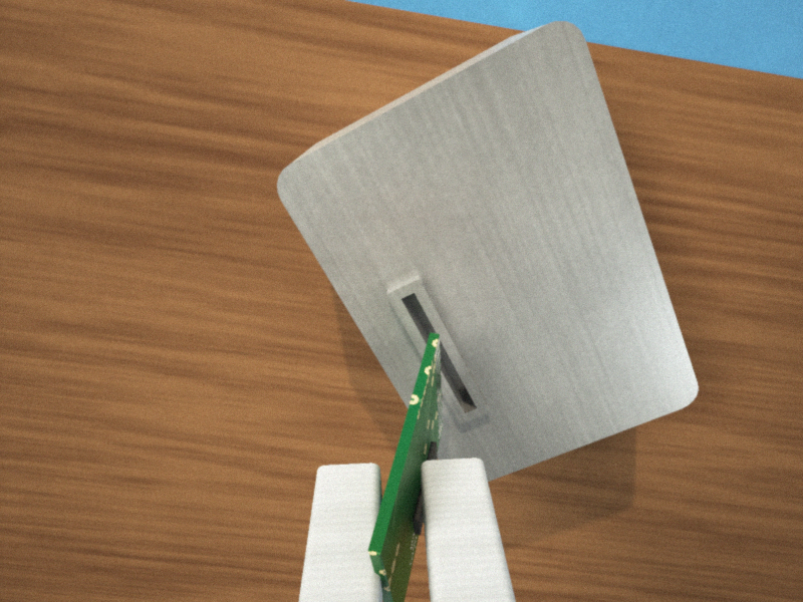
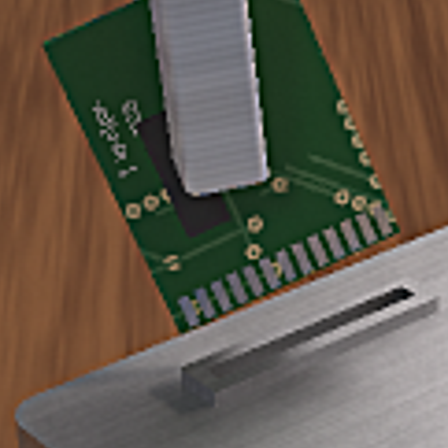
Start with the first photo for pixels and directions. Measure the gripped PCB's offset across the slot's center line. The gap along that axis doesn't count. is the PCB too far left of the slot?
yes

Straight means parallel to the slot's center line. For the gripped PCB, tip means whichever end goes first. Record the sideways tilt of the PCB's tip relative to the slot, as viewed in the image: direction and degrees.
Right, 16°

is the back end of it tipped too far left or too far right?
left

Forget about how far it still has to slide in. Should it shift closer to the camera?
Yes

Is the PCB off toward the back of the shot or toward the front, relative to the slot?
Toward the back

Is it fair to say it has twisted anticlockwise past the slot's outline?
No

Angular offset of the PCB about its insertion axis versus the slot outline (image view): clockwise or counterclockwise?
clockwise

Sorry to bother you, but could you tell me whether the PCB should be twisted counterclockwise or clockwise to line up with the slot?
Counterclockwise

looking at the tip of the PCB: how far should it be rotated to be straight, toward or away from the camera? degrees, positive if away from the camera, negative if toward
+18°
